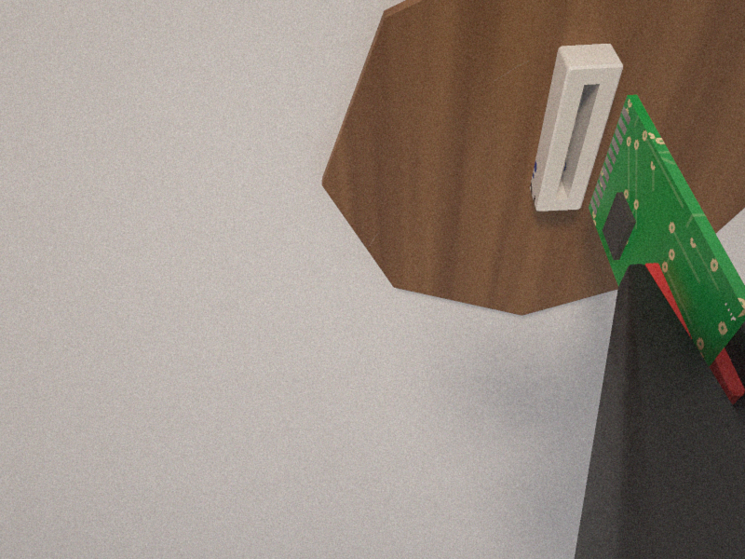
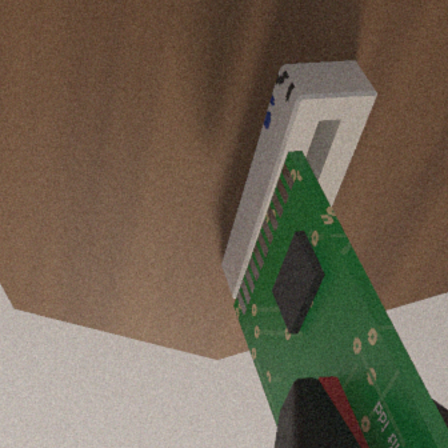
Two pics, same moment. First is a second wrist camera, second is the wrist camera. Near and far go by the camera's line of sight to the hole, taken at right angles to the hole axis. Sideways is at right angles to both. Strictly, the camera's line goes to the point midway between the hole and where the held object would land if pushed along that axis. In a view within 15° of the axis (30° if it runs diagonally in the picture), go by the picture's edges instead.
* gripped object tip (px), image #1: (610, 155)
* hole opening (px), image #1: (575, 147)
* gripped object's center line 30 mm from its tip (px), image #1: (669, 285)
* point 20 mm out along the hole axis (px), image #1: (605, 223)
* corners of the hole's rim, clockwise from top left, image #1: (584, 84), (599, 83), (568, 199), (555, 200)
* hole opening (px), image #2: (297, 208)
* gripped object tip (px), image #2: (264, 234)
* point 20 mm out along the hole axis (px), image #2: (350, 320)
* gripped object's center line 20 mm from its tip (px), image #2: (313, 351)
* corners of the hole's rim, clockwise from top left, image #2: (318, 120), (341, 119), (279, 282), (261, 283)
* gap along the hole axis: 0.0038 m
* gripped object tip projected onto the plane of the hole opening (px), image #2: (256, 215)
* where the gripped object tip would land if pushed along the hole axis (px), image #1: (604, 142)
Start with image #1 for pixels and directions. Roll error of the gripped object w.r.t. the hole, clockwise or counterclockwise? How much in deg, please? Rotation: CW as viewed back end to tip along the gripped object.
clockwise, 1°
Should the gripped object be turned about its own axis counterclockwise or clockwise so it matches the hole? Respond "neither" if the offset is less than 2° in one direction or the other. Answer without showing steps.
neither
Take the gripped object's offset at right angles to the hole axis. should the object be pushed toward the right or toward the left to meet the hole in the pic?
toward the left
